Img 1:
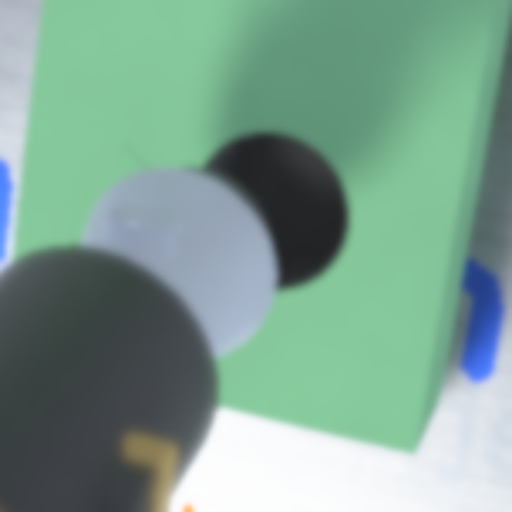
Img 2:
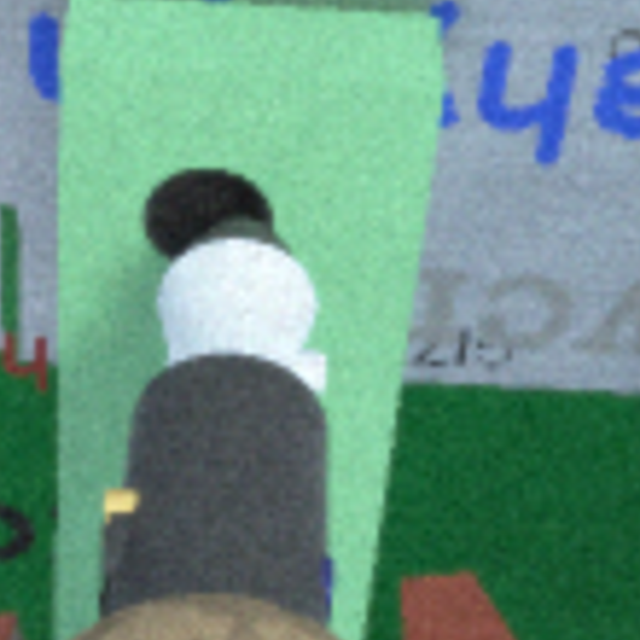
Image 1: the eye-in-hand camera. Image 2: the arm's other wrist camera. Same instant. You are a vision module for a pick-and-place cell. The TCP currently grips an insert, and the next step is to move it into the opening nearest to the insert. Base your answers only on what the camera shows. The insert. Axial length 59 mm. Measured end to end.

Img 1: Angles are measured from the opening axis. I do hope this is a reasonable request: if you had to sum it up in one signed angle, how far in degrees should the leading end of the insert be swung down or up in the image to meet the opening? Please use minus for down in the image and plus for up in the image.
-5.1°

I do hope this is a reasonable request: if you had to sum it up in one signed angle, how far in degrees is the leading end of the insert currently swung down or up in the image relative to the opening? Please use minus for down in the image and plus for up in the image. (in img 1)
+5.1°

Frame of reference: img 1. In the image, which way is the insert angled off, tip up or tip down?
Tip up

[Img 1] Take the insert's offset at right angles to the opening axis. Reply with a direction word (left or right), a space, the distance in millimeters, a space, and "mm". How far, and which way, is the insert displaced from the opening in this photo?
left 2.5 mm
